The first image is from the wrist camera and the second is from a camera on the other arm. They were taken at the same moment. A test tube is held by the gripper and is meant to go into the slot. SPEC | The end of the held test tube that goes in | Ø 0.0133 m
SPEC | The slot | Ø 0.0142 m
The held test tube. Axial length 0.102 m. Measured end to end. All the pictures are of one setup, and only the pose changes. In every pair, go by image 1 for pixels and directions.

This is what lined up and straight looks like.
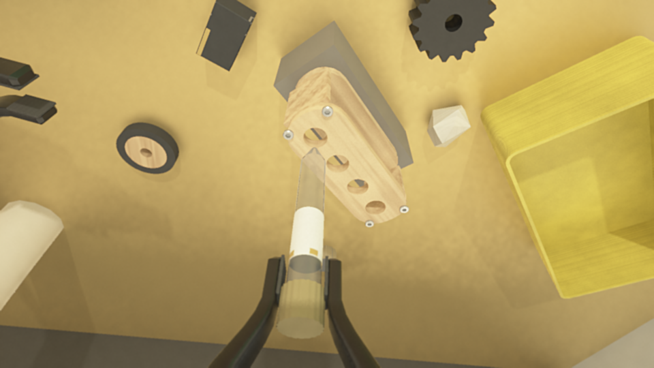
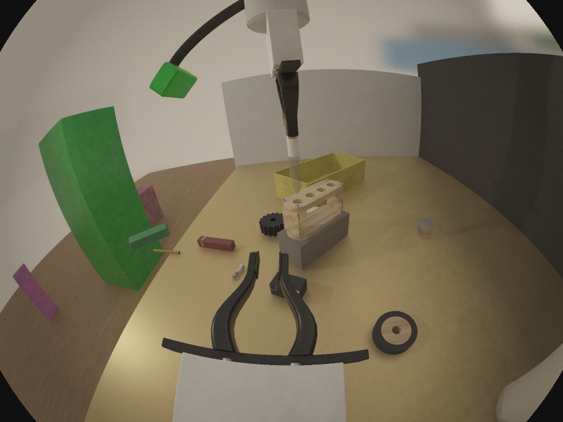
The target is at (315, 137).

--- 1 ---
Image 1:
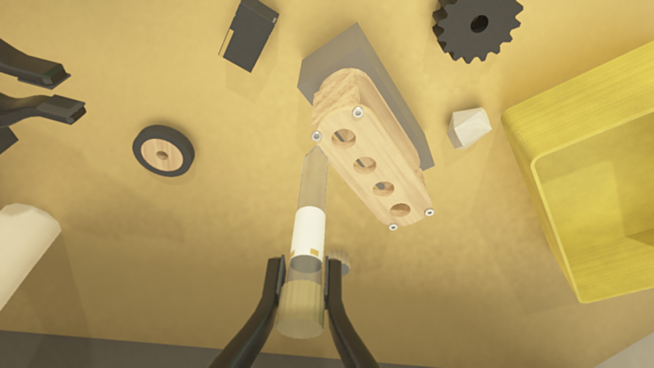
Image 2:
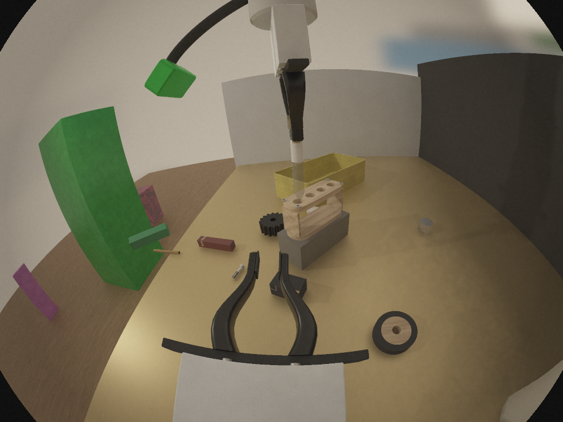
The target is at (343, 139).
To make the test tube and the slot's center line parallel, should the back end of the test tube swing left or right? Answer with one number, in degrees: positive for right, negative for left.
1

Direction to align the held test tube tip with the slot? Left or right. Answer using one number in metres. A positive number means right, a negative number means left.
0.0149
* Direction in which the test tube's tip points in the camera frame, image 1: [0.04, -0.69, 0.72]

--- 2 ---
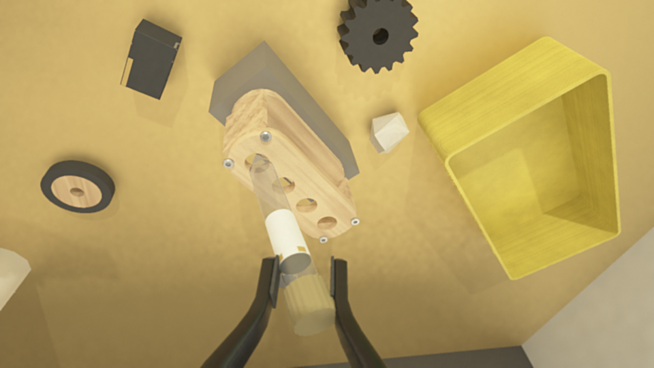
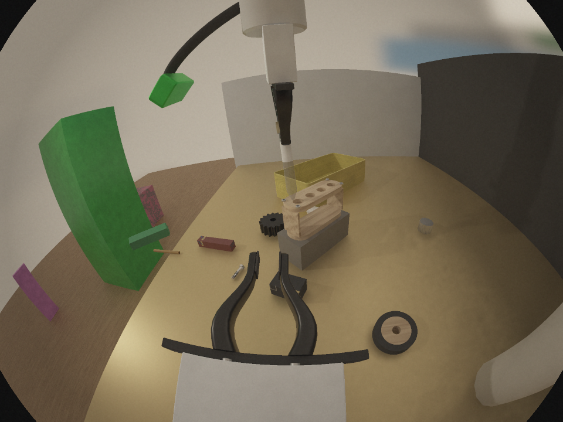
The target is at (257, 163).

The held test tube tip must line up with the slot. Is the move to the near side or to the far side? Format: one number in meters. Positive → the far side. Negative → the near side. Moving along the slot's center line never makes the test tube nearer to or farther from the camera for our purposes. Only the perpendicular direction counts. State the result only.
0.0064

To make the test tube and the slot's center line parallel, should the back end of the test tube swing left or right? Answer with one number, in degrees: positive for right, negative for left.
-11

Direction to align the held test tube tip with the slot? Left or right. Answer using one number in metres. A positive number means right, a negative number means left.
-0.0001
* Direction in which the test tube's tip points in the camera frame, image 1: [-0.34, -0.62, 0.71]
